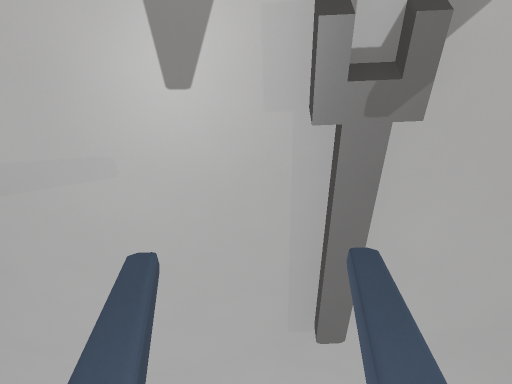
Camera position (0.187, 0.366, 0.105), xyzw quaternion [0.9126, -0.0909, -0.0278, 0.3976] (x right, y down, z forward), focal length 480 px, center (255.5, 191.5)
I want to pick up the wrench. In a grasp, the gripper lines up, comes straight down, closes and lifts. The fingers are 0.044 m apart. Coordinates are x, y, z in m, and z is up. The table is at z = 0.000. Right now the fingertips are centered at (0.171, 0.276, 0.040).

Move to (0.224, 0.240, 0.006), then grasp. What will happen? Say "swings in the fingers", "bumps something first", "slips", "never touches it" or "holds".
bumps something first

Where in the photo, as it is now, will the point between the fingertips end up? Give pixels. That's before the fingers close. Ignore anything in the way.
(436, 211)

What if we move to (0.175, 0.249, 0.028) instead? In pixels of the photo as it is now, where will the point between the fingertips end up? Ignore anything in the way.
(285, 273)

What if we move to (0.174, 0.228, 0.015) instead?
(288, 277)
